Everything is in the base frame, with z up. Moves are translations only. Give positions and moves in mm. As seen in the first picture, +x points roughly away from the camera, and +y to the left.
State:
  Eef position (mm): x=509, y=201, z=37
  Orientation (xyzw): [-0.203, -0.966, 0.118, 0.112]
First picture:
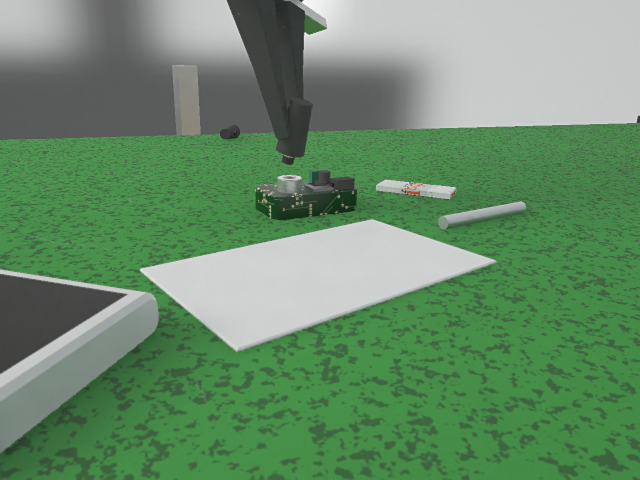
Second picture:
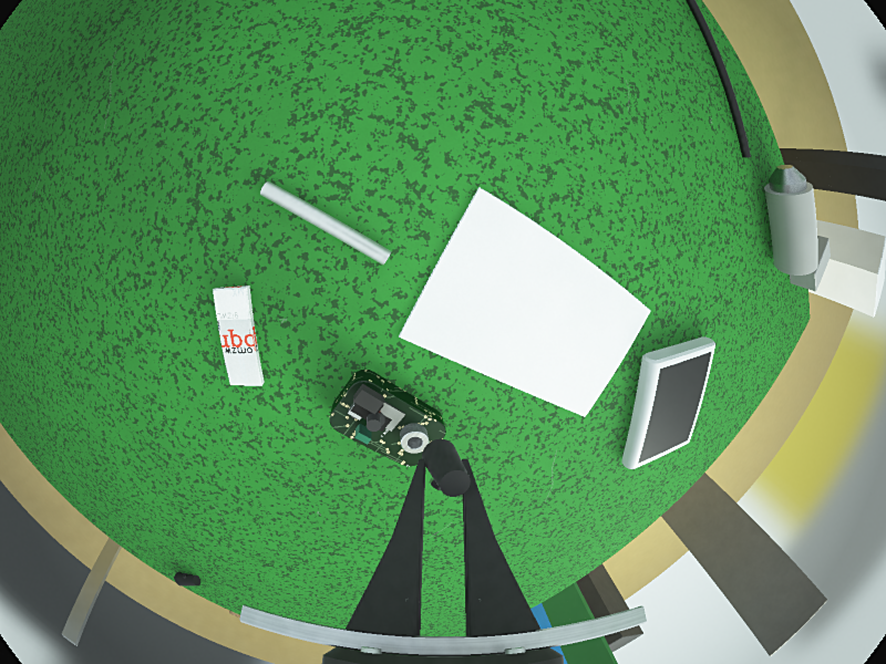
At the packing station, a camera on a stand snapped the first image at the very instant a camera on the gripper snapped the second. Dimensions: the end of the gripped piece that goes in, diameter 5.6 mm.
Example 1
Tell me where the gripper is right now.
x=509, y=201, z=37
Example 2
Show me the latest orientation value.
[-0.203, -0.966, 0.118, 0.112]
